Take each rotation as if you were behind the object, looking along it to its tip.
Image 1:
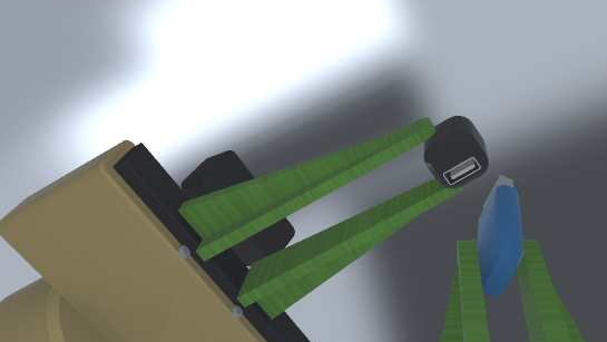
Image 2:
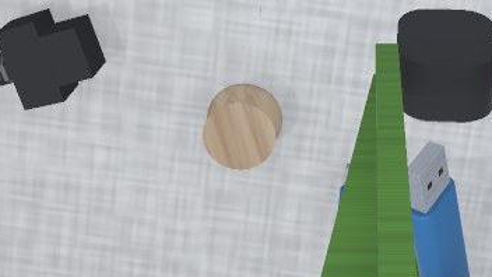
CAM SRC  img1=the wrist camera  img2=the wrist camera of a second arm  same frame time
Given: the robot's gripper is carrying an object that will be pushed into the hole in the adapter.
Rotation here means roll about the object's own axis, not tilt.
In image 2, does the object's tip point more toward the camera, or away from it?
Toward

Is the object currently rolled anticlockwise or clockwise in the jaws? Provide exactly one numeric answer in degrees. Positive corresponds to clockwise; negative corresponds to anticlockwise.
25
